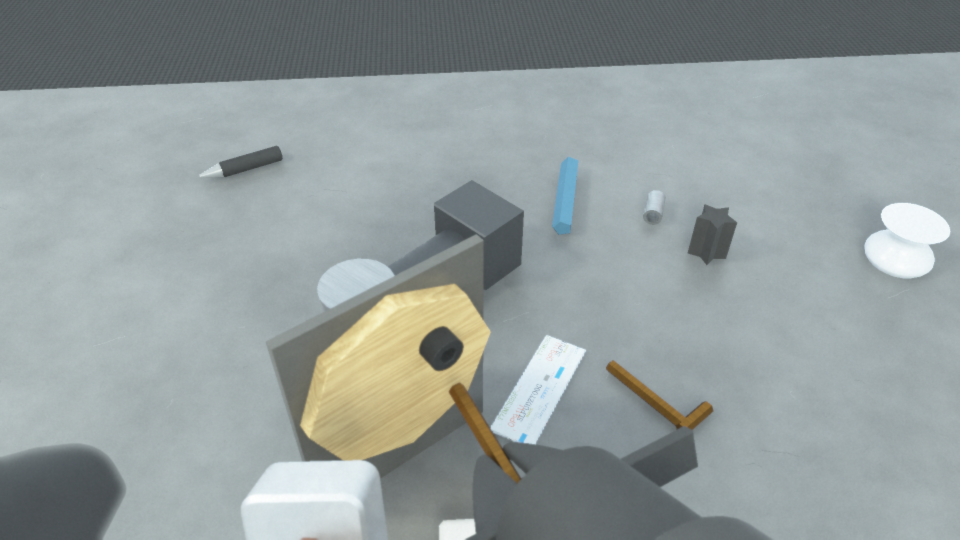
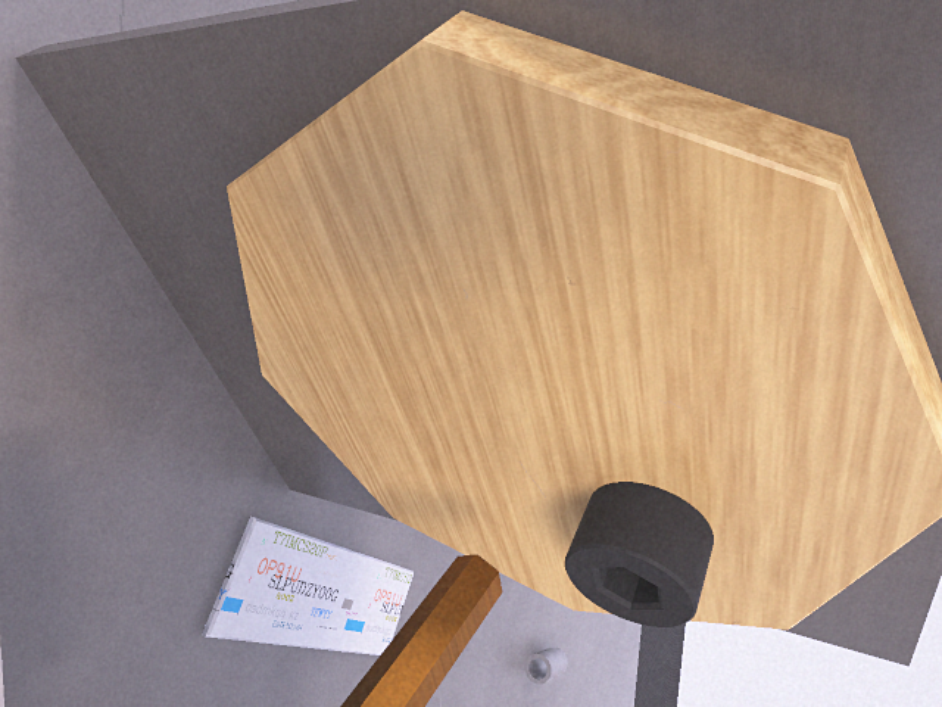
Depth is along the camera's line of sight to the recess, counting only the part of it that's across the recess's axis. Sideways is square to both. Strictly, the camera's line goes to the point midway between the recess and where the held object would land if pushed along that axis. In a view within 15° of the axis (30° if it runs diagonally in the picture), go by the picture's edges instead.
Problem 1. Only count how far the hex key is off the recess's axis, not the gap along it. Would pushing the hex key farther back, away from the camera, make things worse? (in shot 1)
Yes
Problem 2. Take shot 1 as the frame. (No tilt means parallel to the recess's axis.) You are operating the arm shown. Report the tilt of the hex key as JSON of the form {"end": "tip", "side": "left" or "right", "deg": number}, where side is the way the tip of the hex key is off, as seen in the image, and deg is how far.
{"end": "tip", "side": "right", "deg": 10}
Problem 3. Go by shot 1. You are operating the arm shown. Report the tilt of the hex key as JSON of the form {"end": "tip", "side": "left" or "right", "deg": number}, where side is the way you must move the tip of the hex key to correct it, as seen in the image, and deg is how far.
{"end": "tip", "side": "left", "deg": 10}
